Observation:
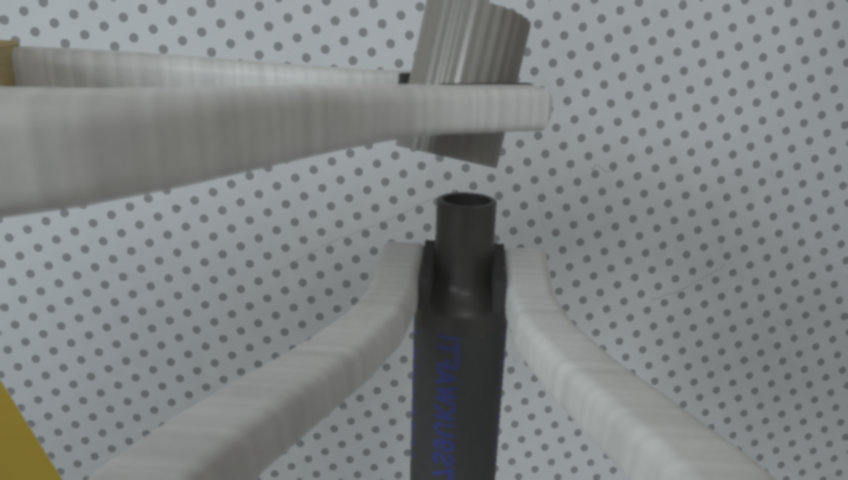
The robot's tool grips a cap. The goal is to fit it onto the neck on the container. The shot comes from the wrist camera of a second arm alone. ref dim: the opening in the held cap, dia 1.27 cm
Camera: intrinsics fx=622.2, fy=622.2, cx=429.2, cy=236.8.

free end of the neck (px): (466, 199)
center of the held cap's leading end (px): (445, 157)
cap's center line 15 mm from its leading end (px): (465, 70)
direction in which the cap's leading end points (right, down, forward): [-0.22, 0.97, 0.13]
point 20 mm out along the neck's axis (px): (472, 85)
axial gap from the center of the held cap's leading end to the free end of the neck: 8 mm
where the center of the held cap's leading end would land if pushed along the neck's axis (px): (444, 200)
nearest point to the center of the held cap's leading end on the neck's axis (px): (468, 156)
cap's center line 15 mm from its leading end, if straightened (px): (449, 68)
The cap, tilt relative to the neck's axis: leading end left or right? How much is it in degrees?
10° left
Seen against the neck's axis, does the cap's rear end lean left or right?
right
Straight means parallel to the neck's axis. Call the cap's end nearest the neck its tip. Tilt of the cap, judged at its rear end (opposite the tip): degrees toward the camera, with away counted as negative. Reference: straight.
-12°
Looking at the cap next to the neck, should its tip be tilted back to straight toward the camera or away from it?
Its tip should be tilted back away from the camera.
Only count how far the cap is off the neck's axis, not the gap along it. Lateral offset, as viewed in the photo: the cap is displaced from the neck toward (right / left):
Left
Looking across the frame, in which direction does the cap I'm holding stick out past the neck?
To the left.
